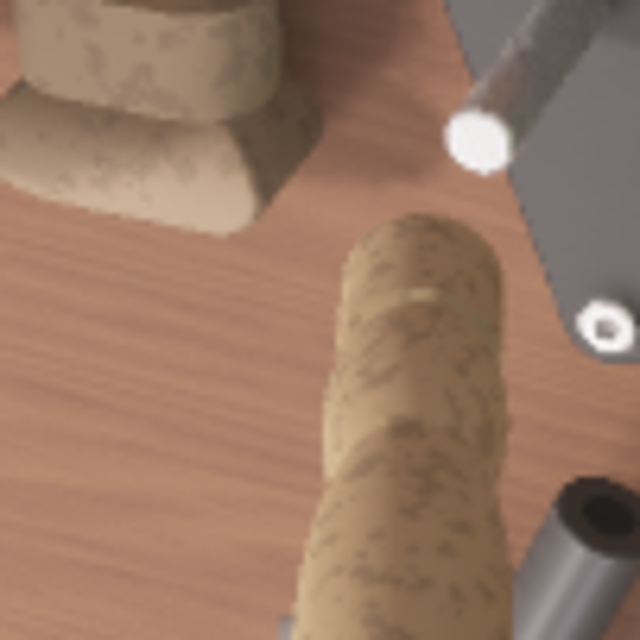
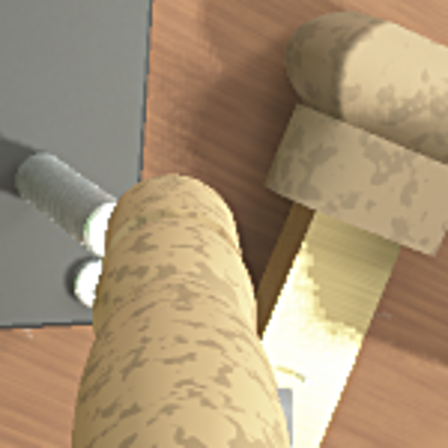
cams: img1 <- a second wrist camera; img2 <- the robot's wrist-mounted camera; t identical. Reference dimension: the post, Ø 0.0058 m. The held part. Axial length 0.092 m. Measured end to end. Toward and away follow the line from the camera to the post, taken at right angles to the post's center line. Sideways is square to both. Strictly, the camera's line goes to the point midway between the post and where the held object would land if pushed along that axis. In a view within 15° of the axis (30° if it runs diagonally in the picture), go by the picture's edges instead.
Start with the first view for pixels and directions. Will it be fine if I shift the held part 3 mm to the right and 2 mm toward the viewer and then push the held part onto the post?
Not yet. That move goes the wrong way. Tilt the held part's back end 13.3° to the left and 16.1° away from the viewer, pivoting on its leading end. Move the held part 3 mm to the left and 2 mm toward the viewer. Then guide it straight on.
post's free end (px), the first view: (478, 144)
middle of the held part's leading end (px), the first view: (423, 282)
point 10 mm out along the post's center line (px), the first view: (433, 207)
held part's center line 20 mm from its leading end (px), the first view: (416, 410)
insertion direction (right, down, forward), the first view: [0.22, -0.50, 0.84]
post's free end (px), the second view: (112, 232)
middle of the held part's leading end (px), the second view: (170, 238)
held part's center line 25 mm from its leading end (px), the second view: (174, 321)
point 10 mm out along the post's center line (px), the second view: (147, 258)
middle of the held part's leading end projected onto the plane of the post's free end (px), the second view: (112, 198)
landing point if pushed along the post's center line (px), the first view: (494, 180)
